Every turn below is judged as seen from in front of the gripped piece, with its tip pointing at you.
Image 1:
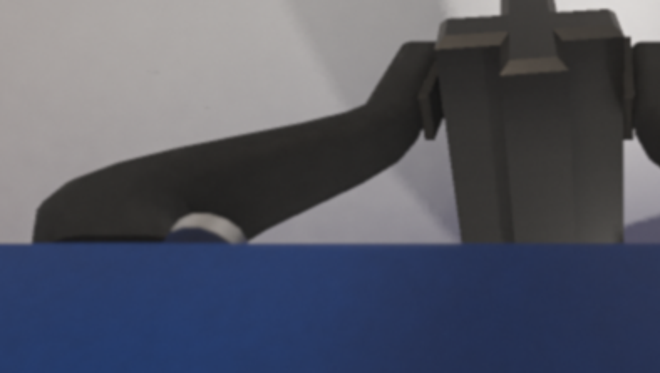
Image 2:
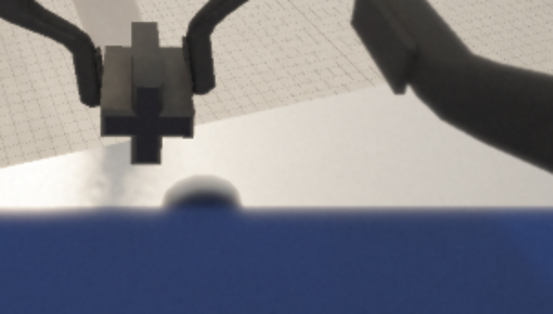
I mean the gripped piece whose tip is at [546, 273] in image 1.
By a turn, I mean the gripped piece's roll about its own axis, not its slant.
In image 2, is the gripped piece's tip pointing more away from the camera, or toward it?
toward
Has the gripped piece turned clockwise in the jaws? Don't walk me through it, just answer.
yes
